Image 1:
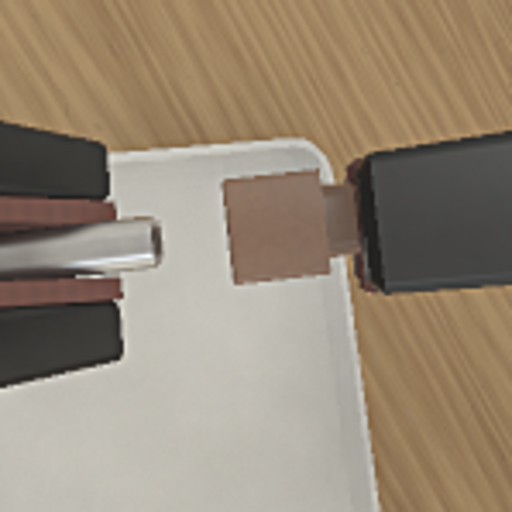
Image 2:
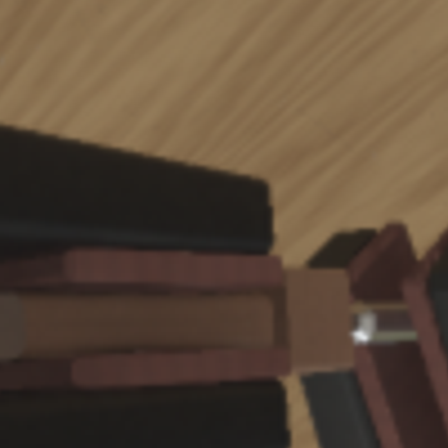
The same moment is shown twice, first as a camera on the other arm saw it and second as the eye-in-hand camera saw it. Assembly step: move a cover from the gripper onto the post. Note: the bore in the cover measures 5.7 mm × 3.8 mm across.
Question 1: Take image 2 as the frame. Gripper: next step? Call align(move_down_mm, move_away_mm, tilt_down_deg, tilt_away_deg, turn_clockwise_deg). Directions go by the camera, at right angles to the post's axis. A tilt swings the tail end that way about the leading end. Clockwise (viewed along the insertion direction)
align(0.0, 0.0, 0, 0, 0)
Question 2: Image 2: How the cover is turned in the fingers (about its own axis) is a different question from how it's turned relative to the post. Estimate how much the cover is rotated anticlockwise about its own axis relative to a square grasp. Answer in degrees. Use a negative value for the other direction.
0.0
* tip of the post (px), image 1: (161, 240)
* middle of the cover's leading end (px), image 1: (227, 233)
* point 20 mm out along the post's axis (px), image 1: (358, 217)
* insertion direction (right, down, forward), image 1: [-0.99, 0.11, -0.08]
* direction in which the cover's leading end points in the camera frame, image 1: [-0.99, 0.11, -0.08]
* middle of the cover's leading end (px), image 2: (302, 323)
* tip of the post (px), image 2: (345, 323)
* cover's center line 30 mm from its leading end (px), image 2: (67, 327)
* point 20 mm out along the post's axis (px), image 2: (208, 325)
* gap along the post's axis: 6.7 mm
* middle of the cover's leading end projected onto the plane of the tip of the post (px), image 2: (345, 323)
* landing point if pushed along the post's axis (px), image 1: (161, 240)
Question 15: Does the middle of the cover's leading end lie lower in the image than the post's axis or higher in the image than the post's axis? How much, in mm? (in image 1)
0.0 mm
